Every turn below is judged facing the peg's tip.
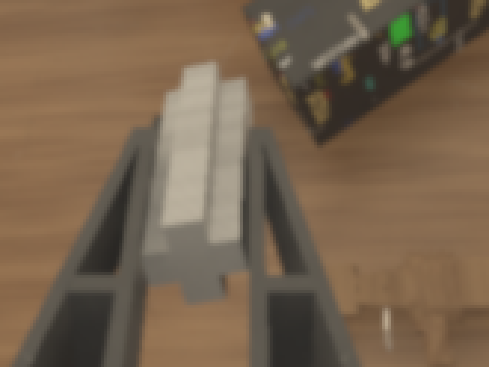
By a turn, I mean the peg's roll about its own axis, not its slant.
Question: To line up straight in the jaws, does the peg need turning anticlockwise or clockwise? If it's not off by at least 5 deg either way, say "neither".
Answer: anticlockwise
